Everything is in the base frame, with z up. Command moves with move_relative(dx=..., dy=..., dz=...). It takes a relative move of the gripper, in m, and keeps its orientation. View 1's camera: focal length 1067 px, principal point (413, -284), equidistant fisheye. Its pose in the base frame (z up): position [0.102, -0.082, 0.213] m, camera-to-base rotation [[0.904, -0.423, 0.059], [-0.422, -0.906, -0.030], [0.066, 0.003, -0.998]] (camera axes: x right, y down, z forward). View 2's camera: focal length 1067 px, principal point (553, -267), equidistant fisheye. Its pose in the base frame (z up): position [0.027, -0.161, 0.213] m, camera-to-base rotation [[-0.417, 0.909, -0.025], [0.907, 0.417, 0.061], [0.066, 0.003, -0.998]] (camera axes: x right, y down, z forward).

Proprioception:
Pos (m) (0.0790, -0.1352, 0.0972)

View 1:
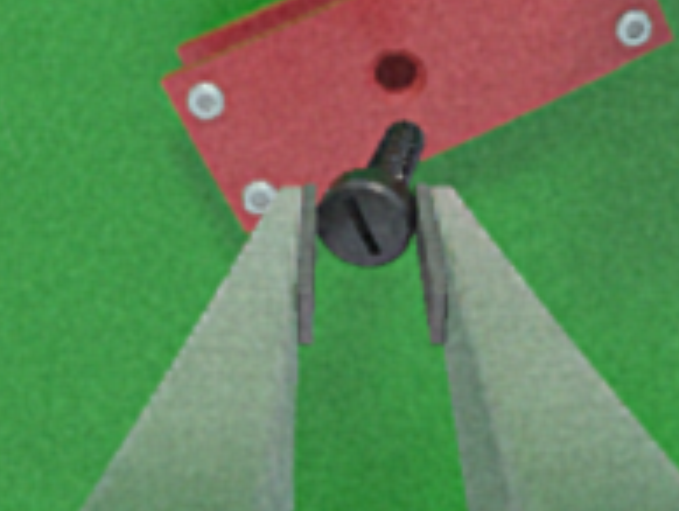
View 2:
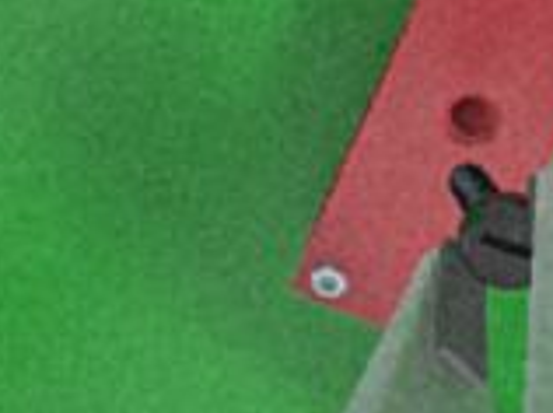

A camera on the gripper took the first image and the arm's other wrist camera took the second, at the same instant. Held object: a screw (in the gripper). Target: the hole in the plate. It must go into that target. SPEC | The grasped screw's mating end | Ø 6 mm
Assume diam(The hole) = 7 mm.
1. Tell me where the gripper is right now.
(0.0790, -0.1352, 0.0972)
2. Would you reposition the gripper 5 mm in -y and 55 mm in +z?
move_relative(dx=0.0000, dy=-0.0050, dz=0.0550)
